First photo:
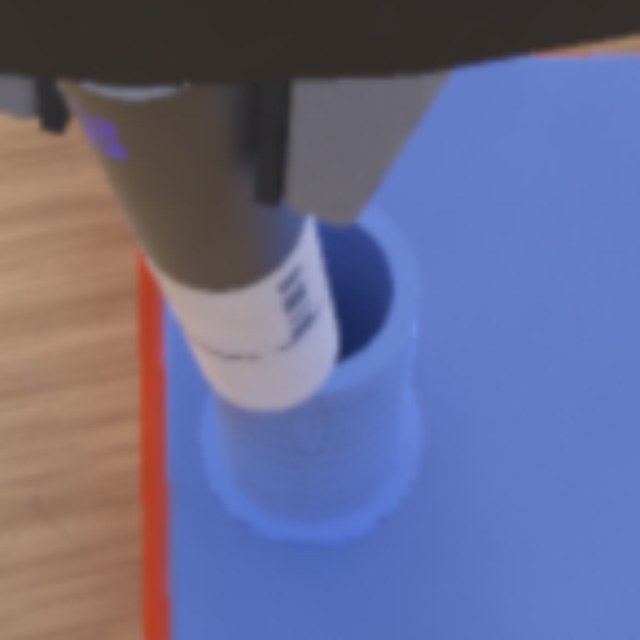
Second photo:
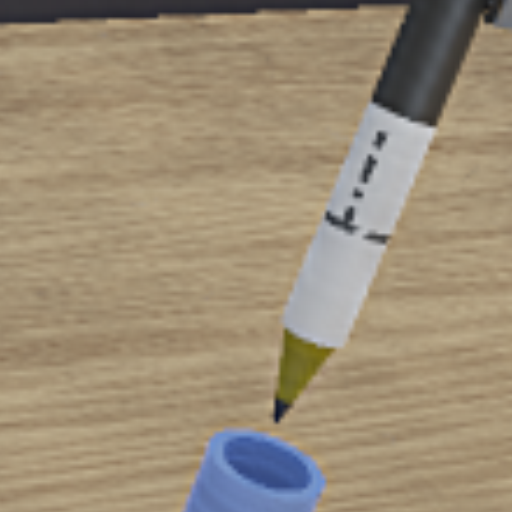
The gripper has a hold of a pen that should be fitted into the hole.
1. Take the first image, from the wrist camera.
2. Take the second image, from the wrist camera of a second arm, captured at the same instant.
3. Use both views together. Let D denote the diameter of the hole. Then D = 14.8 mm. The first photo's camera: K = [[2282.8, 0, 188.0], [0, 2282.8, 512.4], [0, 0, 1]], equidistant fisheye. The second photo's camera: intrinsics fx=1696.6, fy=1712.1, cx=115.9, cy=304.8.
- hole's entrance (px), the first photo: (308, 288)
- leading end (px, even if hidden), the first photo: (282, 384)
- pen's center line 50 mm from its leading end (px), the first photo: (224, 221)
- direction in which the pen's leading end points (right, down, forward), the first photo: [0.11, 0.15, 0.98]
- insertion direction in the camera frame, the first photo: [0.06, 0.26, 0.96]
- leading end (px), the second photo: (275, 420)
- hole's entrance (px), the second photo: (266, 463)
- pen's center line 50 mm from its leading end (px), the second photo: (395, 132)
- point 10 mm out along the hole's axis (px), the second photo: (288, 410)
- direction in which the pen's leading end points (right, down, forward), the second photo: [-0.34, 0.89, 0.30]
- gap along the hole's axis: 2.7 mm
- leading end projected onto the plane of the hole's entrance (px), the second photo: (269, 434)
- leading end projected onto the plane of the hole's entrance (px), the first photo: (282, 394)
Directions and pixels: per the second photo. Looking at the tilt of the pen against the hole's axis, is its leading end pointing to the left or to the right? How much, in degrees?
left, 1°
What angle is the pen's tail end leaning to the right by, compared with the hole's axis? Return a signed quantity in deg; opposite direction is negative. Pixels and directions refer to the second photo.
1
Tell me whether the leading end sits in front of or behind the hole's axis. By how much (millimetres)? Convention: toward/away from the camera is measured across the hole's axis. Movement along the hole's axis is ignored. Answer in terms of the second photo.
behind, 9.8 mm
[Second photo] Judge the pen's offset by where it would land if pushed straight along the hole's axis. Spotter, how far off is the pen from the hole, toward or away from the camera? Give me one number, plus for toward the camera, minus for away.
-9.8 mm
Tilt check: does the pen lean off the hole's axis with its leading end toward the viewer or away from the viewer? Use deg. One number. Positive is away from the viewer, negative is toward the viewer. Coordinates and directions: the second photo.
-7
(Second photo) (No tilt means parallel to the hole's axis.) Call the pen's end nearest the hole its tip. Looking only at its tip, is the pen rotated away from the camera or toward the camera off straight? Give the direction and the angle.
Toward the camera, 7°
